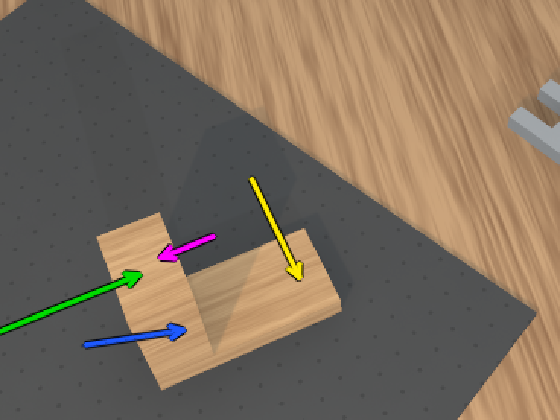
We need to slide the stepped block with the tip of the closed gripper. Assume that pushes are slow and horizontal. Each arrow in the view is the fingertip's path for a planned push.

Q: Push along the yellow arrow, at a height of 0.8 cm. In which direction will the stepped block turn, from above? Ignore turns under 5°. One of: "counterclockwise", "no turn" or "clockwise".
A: clockwise

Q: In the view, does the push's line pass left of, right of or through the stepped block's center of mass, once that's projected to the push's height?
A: Right of it

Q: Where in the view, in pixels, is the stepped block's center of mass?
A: (190, 302)

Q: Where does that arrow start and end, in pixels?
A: From (251, 179) to (299, 277)
